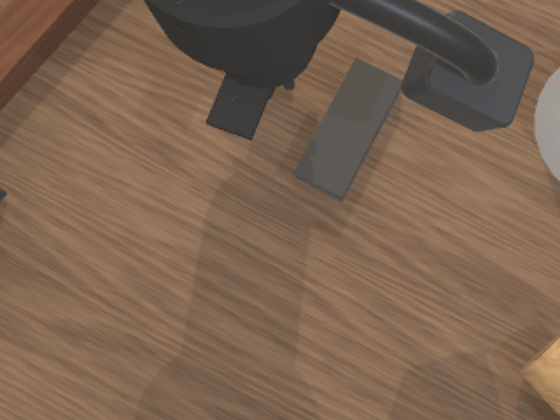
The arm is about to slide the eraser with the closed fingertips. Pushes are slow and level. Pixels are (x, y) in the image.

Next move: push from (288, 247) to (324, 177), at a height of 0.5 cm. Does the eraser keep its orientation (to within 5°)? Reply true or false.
true
